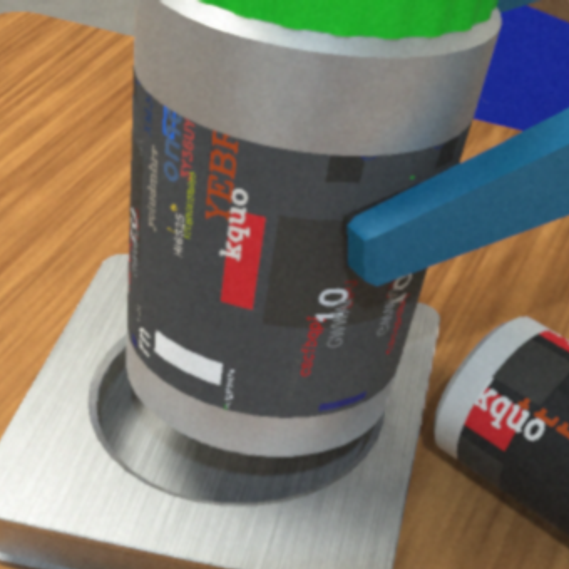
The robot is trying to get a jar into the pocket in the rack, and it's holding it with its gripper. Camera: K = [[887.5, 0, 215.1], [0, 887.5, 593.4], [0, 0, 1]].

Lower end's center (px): [257, 375]
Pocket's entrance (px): [236, 394]
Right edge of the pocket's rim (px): [376, 400]
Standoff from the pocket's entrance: 0.0040 m
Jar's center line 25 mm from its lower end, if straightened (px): [262, 288]
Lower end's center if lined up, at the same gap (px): [236, 382]
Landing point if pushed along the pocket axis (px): [256, 388]
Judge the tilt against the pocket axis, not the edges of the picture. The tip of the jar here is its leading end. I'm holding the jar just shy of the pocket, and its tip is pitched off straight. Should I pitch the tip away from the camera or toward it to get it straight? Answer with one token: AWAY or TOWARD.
AWAY
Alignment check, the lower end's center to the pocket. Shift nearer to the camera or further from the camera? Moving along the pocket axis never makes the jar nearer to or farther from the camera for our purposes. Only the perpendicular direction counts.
Nearer
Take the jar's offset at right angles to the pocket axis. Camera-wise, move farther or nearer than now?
Nearer
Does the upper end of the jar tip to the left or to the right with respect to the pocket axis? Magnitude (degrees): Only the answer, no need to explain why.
5.0 degrees right
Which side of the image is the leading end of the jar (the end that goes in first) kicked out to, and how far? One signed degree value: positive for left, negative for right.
5.0°
